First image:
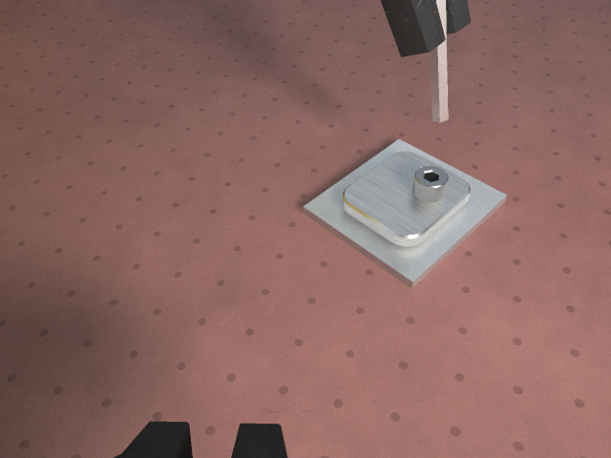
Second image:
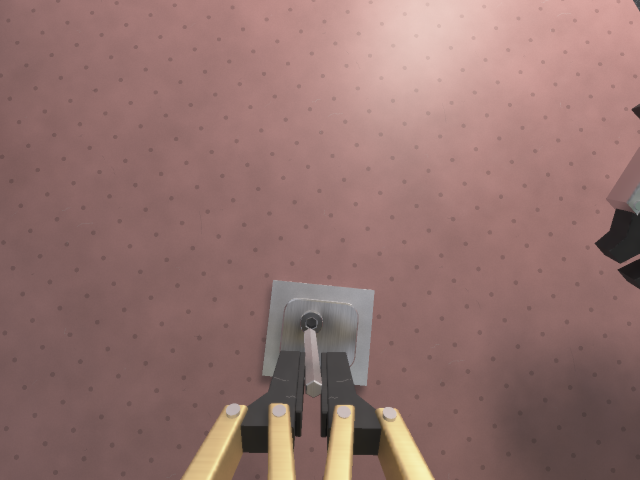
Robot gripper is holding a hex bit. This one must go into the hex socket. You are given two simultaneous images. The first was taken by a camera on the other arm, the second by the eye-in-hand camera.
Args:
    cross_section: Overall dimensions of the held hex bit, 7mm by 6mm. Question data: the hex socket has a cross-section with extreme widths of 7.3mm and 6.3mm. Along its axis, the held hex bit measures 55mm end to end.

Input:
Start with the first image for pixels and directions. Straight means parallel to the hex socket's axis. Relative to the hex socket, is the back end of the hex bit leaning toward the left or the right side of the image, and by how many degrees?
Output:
Toward the left side, 10 degrees
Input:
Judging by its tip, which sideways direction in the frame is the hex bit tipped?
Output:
Right
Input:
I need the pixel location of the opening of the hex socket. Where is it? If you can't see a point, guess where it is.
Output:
(431, 175)
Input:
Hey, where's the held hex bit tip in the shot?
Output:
(440, 118)
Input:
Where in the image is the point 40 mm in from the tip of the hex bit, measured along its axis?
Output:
(437, 19)
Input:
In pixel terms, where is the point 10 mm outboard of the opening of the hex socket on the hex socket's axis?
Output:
(434, 158)
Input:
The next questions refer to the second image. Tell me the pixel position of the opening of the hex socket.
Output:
(311, 323)
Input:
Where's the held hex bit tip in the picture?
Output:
(309, 334)
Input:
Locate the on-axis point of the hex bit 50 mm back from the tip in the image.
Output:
(313, 382)
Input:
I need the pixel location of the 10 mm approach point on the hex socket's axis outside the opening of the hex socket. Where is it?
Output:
(311, 326)
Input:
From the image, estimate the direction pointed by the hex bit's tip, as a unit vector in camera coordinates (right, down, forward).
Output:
[-0.06, -0.07, 1.00]
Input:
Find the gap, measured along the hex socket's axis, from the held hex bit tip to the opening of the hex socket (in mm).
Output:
29.4 mm
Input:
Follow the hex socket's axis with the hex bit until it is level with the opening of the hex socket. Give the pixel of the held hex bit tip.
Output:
(310, 324)
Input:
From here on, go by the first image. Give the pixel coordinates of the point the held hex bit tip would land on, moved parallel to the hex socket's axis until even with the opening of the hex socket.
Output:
(430, 174)
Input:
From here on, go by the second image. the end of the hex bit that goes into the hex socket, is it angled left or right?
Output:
left
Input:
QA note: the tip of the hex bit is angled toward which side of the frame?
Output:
Left
